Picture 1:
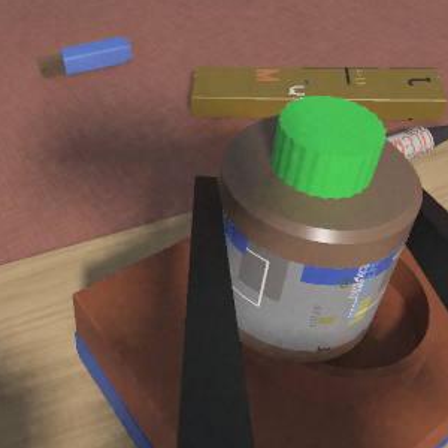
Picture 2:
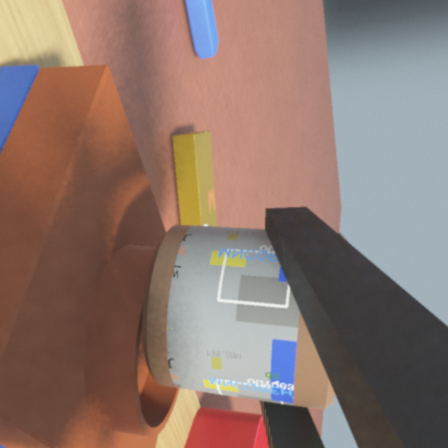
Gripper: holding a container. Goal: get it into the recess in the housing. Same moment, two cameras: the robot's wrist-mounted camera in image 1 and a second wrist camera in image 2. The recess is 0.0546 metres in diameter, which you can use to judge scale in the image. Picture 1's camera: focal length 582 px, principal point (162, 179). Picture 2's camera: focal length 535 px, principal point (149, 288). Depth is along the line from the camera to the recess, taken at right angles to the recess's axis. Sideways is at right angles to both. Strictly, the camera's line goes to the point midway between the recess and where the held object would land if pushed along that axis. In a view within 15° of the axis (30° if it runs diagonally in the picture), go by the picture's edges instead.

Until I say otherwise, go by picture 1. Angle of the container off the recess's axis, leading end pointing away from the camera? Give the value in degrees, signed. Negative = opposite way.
0

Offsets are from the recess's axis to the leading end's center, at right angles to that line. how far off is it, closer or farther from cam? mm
closer, 10.0 mm

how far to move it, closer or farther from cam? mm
farther, 10.0 mm

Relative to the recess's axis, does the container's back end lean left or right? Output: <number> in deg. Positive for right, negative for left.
0

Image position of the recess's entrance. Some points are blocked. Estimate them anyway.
(336, 289)

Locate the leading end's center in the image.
(287, 294)

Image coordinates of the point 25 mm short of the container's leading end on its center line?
(302, 235)

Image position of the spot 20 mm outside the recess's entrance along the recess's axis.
(351, 244)

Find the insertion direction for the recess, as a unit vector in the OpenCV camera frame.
[-0.03, 0.76, 0.65]

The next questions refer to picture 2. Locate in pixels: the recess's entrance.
(166, 341)

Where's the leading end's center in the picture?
(166, 304)

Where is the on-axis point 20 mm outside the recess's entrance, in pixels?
(227, 349)

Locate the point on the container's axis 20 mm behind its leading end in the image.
(232, 310)

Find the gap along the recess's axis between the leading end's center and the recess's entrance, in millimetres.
2.0

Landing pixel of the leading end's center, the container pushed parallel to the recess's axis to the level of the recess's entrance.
(160, 303)

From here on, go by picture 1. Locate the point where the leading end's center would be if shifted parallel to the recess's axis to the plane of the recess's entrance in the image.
(286, 298)
